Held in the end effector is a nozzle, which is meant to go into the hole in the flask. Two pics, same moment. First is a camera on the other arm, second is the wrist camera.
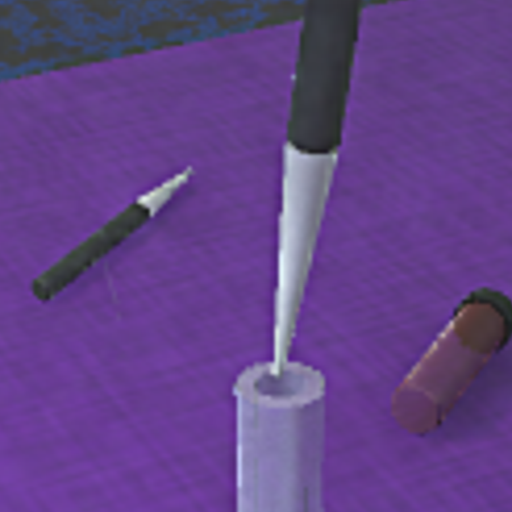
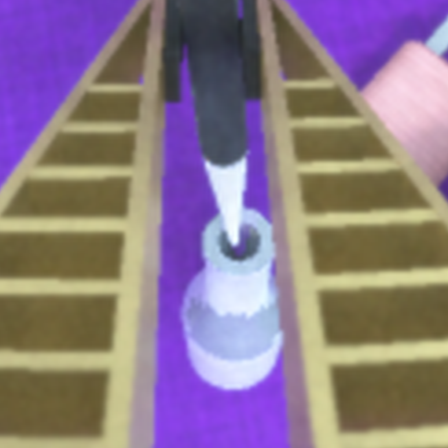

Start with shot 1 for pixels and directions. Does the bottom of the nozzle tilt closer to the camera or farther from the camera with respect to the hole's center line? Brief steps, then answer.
If it were straight, the nozzle would be seen about 59° from end-on
It's seen about 65° from end-on
Its back end leans 65 - 59 = 6° farther from the camera, so its bottom points closer to the camera
Answer: closer
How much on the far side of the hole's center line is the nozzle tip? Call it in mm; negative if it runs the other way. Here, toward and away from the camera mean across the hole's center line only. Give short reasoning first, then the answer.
Shot 1: bottom at (278, 373), hole at (280, 384)
Shot 2: bottom at (234, 240), hole at (239, 241)
Let g be the gap along the axis, d the offset away from shot 1's camera, and s the offset to the right in shot 1
s ≈ -0.4 mm
In shot 1 it looks 1.6 mm out along the axis: 0.86 g + 0.52 d = 1.6
In shot 2 it looks -1.0 mm across the axis (right is positive): -0.98 d + 0.21 s = -1.0
Solving: g = 1.3 mm, d = 0.9 mm
Answer: 0.9
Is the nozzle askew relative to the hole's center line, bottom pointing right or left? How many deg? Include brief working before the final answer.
Bottom at (278, 373)
50 mm back along its center line: (326, 48)
If it were straight, that would be at (276, 57)
The difference has a component of 50.5 px right
At about 7.24 px/mm, that's 50.5 / 7.24 = 7.0 mm
Its back end leans asin(7.0 / 50) = 8° that way, so its bottom points left
Answer: 8° left
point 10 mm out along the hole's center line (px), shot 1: (280, 327)
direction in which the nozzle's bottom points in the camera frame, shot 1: [-0.11, 0.82, 0.56]
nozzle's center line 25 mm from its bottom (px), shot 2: (227, 179)
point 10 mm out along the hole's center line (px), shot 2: (240, 227)
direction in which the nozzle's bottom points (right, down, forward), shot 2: [0.06, 0.62, 0.78]
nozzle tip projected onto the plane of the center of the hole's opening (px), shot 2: (234, 241)
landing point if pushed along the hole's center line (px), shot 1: (278, 380)
